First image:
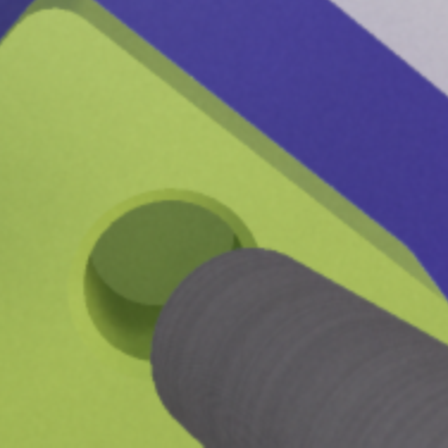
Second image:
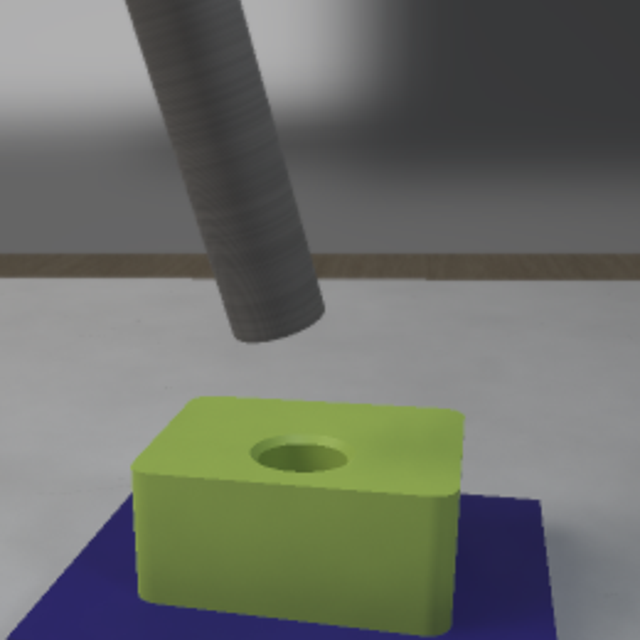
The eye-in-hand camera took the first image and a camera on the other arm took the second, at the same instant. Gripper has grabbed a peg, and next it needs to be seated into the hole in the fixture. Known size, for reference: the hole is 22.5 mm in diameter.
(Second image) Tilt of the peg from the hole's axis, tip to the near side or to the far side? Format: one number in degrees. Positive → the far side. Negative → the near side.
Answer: +8.6

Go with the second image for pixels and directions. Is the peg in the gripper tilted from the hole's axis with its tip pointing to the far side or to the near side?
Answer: Far side

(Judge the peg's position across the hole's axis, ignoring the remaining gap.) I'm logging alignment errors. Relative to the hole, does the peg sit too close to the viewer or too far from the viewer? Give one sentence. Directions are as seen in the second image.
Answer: It sits too close to the viewer.

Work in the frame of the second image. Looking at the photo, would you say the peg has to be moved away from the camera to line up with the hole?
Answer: Yes

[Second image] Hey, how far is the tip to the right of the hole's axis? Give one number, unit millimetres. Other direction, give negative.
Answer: -5.7

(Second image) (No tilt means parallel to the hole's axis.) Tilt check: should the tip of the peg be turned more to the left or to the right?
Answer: left

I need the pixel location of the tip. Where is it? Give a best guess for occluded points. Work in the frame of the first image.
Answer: [242, 343]

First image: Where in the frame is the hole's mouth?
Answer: [167, 285]

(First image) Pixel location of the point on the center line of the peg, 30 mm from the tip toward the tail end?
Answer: [355, 425]

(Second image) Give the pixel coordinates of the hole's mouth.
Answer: [302, 452]

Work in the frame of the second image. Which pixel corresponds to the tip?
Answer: [278, 320]

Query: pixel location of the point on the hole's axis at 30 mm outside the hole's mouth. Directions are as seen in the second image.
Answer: [303, 335]

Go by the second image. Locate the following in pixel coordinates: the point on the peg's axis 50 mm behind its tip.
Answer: [215, 108]

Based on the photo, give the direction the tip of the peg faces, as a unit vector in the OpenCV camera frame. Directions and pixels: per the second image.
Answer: [0.31, 0.85, 0.42]

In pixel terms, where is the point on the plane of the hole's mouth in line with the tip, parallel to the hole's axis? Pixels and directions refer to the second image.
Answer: [279, 460]

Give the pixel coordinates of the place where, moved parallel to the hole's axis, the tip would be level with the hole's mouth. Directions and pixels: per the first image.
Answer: [223, 266]
